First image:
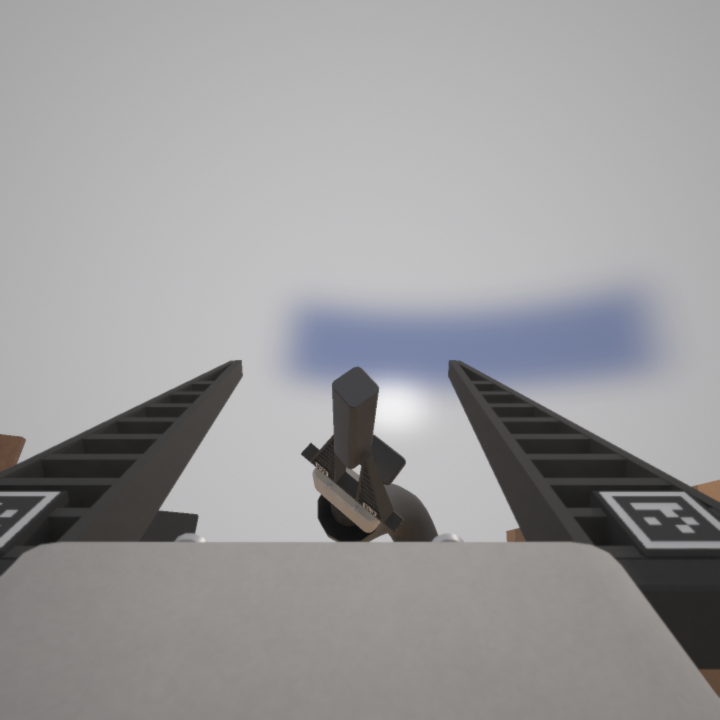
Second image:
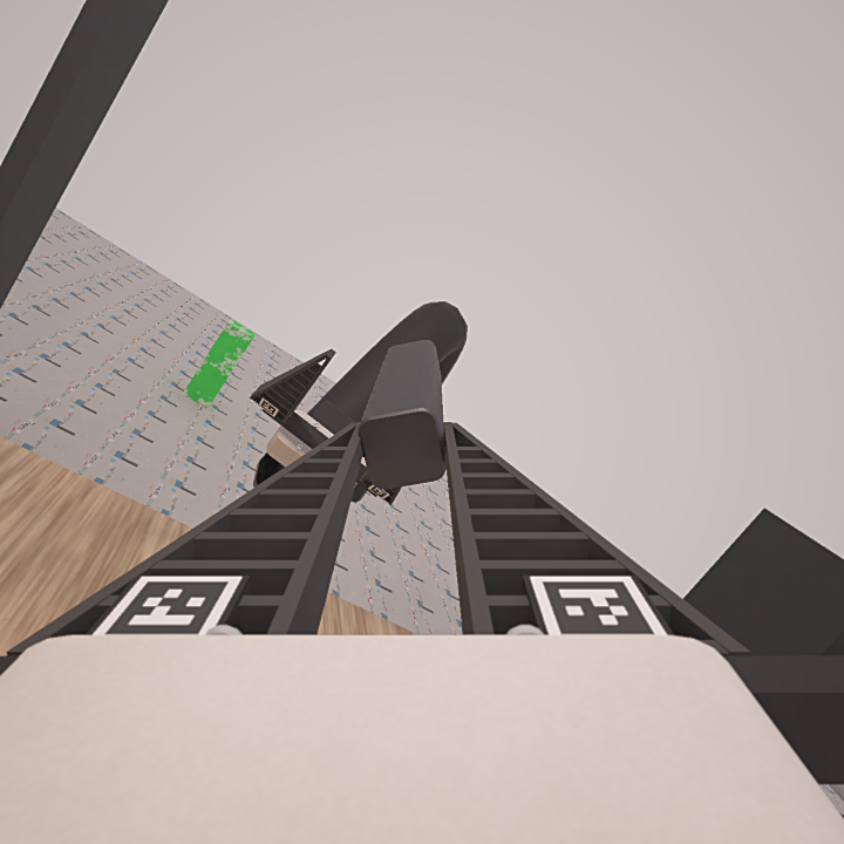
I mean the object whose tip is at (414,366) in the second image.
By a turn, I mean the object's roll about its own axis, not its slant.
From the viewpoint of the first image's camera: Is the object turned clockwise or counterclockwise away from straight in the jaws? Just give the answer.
clockwise
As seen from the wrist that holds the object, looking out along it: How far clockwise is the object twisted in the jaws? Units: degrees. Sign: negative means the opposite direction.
-11.1
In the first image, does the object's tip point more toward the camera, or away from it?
toward
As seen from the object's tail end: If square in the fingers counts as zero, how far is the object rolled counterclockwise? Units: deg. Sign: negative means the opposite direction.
11.1
